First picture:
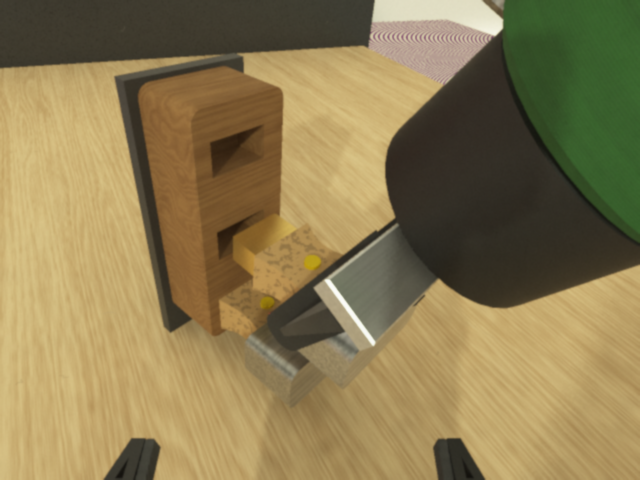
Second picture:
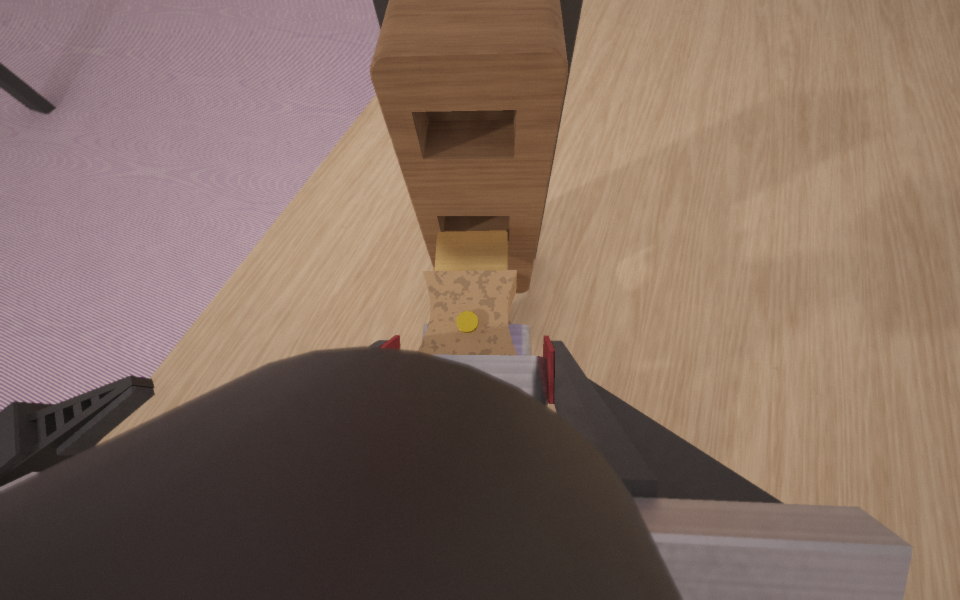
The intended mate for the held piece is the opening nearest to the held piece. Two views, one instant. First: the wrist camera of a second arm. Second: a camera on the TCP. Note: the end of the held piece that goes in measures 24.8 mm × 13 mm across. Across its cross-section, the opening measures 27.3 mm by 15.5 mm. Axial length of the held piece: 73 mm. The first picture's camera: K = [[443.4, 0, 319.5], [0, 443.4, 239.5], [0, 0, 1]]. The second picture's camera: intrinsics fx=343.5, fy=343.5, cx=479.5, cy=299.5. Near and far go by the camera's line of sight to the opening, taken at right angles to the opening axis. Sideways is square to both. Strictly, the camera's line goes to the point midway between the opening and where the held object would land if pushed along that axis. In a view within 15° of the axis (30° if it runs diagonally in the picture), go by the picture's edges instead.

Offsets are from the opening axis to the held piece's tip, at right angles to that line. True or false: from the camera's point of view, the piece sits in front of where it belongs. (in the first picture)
True
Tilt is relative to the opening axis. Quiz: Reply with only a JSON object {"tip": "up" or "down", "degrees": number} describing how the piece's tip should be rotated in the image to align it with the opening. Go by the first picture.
{"tip": "down", "degrees": 4.0}
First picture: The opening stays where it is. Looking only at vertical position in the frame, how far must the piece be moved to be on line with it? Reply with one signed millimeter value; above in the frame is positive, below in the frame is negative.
-2.5 mm
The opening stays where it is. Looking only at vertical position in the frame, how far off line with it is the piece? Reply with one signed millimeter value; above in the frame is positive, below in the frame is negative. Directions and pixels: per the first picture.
+2.5 mm
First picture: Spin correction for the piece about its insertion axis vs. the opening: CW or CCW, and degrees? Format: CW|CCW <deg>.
CW 2.1
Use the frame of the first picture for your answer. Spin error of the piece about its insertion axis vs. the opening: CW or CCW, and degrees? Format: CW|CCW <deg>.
CCW 2.1
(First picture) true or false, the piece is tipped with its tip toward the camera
true
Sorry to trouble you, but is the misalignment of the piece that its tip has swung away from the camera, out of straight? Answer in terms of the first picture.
No
